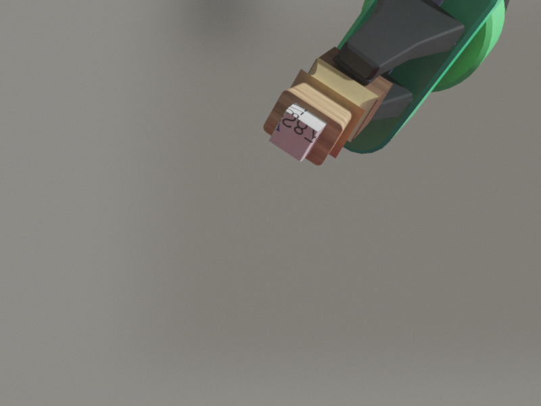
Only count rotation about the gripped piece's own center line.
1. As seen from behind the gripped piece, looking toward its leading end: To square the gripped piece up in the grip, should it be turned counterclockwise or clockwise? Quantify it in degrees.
5 degrees counterclockwise

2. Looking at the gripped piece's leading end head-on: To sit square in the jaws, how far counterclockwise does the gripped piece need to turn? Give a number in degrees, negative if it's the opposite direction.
-5
